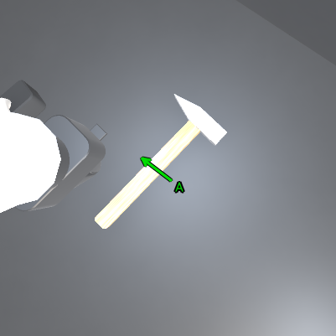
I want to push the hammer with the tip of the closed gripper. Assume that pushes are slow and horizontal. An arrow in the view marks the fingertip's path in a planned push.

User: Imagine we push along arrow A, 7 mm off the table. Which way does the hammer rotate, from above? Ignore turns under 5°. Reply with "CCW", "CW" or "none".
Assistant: CW

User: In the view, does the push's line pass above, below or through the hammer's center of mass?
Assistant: Below it

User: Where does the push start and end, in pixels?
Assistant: From [170, 180] to [142, 158]
